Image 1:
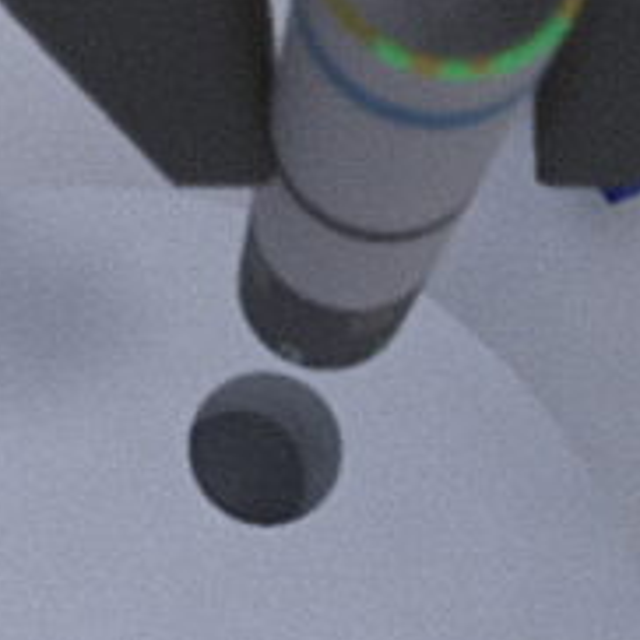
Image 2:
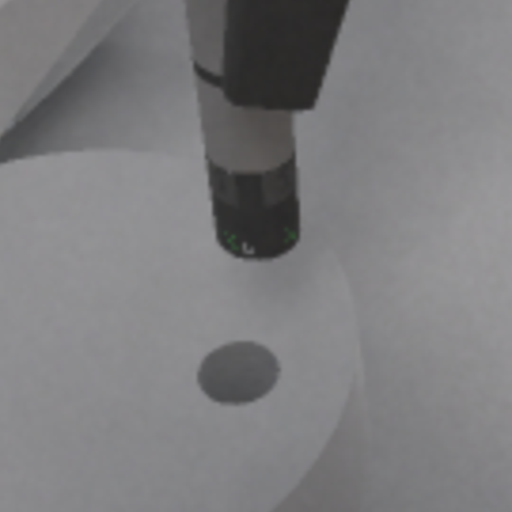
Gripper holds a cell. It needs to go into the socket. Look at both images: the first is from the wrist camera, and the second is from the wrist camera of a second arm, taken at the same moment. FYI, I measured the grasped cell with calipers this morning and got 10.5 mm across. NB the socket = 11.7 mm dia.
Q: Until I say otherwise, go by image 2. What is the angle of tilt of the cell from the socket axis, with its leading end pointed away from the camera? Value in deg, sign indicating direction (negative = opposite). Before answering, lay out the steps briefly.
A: Leading end at (258, 234)
10 mm back along its center line: (252, 171)
If it were straight, that would be at (245, 174)
The difference has a component of 2.1 px further from the camera
At about 5.67 px/mm, that's 2.1 / 5.67 = 0.4 mm
Its back end leans asin(0.4 / 10) = 2° that way, so its leading end points nearer to the camera
Answer: -2

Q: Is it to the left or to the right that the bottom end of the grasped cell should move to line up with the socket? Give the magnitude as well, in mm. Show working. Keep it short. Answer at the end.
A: Leading end at (258, 234), socket at (238, 372)
Gap along the axis ≈ 26.0 mm
Pushed straight in, it lands at (286, 364)
Its miss has a component of 47.8 px to the right
Scale that way ≈ 7.07 px/mm
Offset = 47.8 / 7.07 = 6.8 mm
Answer: 6.8 mm left

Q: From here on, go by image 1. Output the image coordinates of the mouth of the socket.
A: (265, 448)

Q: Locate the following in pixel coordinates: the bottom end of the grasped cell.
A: (323, 288)

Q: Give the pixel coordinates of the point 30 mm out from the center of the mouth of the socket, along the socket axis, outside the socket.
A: (322, 389)

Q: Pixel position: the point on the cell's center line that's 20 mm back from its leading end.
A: (365, 170)

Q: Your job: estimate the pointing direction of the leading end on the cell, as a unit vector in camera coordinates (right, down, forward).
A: [-0.15, 0.09, 0.98]

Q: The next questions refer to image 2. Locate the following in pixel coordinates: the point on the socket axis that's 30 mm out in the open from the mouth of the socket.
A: (198, 219)

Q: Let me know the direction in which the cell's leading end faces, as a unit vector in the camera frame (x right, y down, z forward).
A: [-0.09, 0.63, 0.77]

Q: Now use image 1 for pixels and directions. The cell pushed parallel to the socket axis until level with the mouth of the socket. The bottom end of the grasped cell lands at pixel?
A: (274, 359)

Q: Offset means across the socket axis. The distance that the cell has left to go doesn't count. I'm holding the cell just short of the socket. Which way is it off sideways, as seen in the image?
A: Right.

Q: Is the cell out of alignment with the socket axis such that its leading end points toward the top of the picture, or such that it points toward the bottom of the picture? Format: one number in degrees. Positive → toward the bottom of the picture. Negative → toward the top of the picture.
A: 5

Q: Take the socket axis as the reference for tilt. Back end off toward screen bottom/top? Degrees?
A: Toward screen top, 5°
